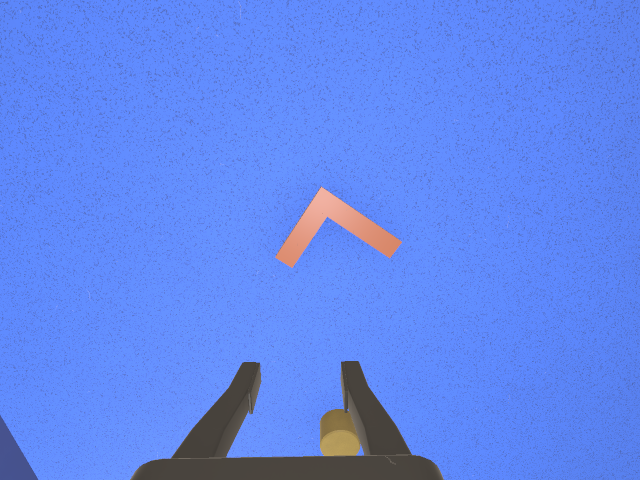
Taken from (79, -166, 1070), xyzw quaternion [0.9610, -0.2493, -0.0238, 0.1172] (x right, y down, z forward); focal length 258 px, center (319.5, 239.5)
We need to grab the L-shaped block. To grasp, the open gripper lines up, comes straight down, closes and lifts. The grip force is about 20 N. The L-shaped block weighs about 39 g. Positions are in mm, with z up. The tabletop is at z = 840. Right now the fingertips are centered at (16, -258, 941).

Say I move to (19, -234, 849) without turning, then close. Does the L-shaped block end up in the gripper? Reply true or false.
false
